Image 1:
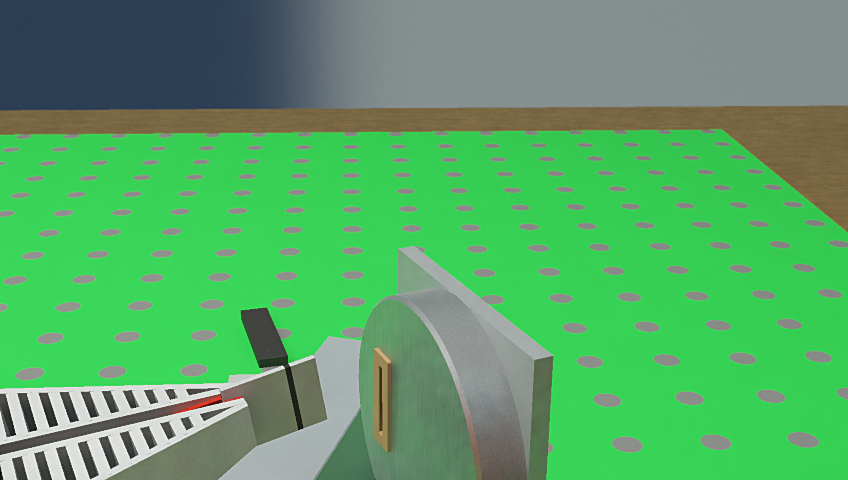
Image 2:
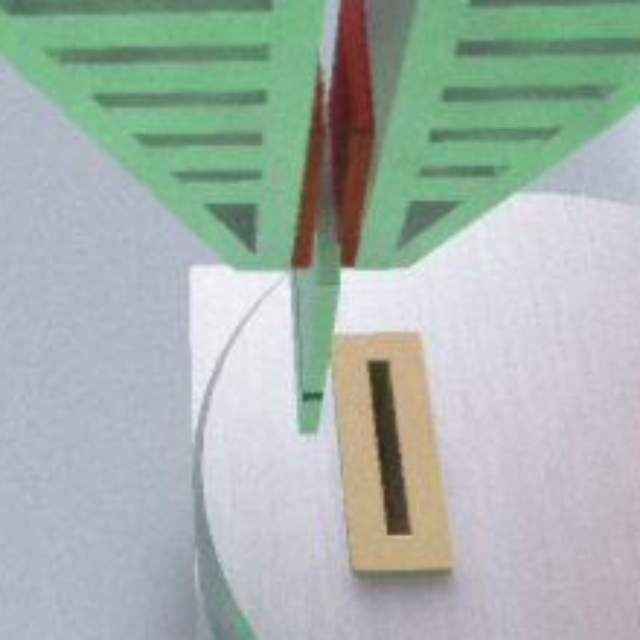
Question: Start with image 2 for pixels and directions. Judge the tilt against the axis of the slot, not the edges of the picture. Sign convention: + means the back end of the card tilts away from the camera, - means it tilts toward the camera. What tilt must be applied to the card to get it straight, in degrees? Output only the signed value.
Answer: +9
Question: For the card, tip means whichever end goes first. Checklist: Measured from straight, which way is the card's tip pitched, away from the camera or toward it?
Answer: The tip is pitched 9° away from the camera.
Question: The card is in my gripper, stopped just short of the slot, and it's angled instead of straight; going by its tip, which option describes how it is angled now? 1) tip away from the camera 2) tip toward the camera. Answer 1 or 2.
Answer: 1
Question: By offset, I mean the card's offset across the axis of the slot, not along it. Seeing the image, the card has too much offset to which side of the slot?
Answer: The left
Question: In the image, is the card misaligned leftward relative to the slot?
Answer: Yes
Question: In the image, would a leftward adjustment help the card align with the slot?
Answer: No
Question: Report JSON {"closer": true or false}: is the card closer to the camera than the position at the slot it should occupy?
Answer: {"closer": false}
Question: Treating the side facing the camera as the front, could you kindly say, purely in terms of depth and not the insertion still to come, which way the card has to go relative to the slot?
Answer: Toward the front
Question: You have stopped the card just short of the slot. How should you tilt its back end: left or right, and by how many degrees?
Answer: Left, 2°
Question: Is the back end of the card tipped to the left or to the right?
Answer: right
